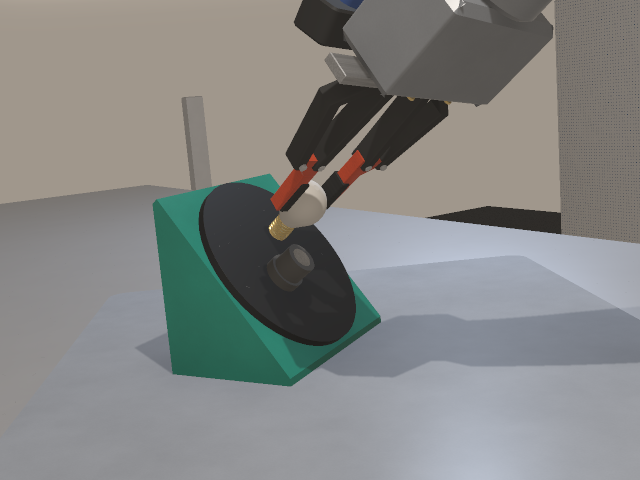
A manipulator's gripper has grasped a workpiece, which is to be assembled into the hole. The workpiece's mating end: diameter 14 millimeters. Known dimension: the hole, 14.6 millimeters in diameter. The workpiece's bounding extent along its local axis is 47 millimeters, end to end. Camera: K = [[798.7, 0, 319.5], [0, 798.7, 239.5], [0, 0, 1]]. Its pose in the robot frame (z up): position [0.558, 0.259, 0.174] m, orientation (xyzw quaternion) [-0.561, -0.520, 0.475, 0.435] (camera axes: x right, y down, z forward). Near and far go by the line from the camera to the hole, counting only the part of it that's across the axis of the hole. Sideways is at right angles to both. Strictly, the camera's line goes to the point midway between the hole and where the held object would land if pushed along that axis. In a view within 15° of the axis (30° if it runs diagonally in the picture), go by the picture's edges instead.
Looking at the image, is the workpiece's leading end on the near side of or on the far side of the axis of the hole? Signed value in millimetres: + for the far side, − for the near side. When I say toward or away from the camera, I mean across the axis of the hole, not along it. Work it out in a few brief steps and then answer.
Leading end at [277, 232], hole at [301, 257]
Gap along the axis ≈ 8.4 mm
Pushed straight in, it lands at [269, 240]
Its miss has a component of 12.1 px to the near side
Scale that way ≈ 0.75 px/mm
Offset = 12.1 / 0.75 = 16.1 mm
Answer: -16.1
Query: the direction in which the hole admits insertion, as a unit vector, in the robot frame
[-0.37, -0.70, -0.61]
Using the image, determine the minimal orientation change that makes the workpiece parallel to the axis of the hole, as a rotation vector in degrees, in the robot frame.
[-4, -3, 7]
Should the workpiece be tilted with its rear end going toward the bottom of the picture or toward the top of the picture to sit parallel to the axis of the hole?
Down
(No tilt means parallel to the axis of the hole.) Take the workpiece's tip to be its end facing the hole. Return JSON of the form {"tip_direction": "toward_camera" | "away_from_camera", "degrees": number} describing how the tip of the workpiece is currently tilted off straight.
{"tip_direction": "away_from_camera", "degrees": 8}
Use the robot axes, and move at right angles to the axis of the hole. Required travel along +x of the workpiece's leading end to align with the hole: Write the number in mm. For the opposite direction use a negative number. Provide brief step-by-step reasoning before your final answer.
Move toward the bottom of the picture ≈ 23.5 mm, along [0.11, 0.62, -0.78]
Move to the far side ≈ 16.1 mm, along [-0.92, 0.35, 0.15]
x: 23.5 × 0.11 + 16.1 × -0.92 = -12.2 mm
Answer: -12.2
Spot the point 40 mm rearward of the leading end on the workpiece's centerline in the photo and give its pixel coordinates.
[310, 194]
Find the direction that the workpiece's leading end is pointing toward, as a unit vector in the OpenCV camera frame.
[-0.56, 0.59, 0.58]
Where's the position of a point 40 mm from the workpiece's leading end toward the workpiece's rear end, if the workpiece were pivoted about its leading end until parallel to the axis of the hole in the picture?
[316, 194]
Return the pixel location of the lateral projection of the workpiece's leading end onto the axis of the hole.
[309, 250]
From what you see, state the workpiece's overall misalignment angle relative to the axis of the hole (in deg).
9°
